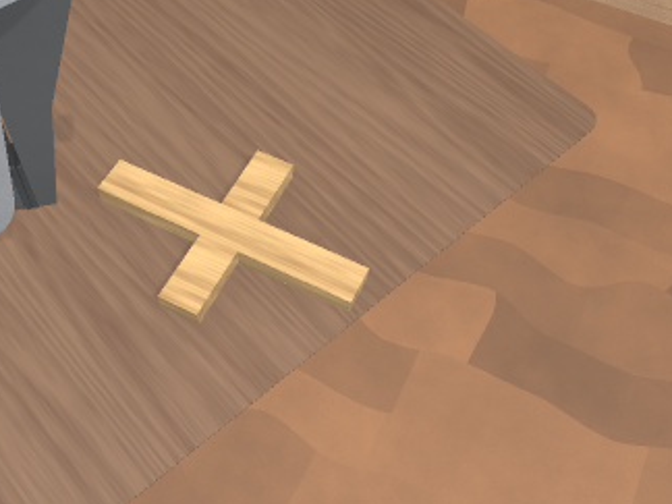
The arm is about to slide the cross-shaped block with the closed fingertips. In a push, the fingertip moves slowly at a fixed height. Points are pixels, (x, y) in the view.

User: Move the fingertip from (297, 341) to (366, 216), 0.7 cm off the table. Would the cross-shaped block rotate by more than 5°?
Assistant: Yes
